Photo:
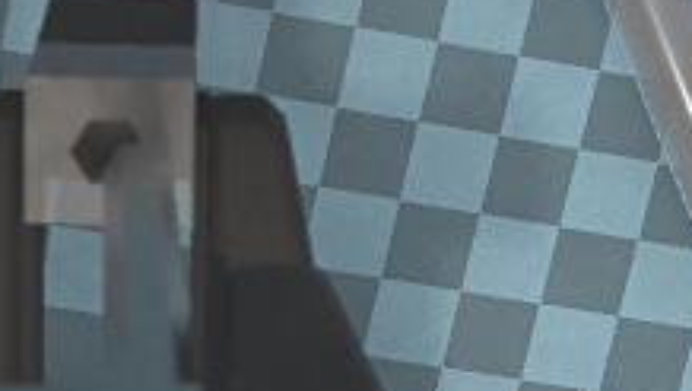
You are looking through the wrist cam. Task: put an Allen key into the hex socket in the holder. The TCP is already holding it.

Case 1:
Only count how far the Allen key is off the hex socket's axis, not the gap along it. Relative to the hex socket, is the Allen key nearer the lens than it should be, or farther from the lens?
Farther
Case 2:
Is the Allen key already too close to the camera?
No
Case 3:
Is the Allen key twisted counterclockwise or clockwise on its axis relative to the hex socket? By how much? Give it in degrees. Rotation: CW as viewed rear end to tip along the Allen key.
0.0°
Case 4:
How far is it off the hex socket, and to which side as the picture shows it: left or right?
2.5 mm to the right
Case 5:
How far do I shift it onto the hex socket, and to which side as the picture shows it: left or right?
2.5 mm to the left
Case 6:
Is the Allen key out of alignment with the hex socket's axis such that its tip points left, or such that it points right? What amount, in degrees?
3.3° left
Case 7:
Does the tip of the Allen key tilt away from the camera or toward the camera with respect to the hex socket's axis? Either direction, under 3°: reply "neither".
Away
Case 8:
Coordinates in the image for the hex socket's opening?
[108, 151]
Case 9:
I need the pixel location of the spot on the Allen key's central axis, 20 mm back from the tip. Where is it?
[143, 268]
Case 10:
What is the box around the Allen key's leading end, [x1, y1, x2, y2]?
[105, 142, 170, 201]
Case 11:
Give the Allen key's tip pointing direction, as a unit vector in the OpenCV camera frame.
[-0.06, -0.10, 0.99]
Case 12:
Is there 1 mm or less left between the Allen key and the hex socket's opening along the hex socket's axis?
Yes
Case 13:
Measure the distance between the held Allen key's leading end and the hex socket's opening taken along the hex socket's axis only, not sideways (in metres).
0.0004
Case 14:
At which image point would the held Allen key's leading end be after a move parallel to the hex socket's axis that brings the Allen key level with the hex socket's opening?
[137, 169]
